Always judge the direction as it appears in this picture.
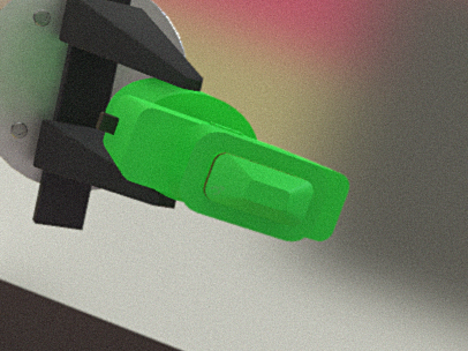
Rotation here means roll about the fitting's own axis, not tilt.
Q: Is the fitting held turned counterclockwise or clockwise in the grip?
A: Clockwise
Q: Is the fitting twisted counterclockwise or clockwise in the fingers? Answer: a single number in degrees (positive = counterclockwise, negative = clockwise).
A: -8
